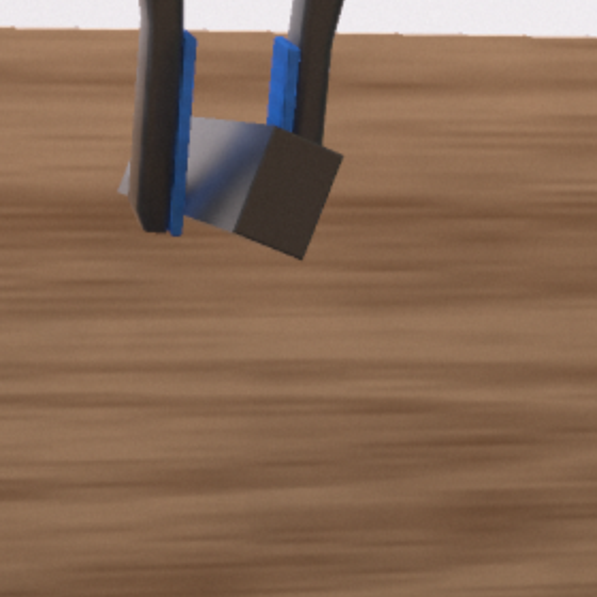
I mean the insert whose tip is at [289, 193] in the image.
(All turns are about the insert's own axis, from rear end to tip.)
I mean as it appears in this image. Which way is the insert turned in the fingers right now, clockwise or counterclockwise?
clockwise
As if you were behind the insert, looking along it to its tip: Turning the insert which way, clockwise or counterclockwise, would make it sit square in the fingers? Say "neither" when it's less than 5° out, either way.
clockwise
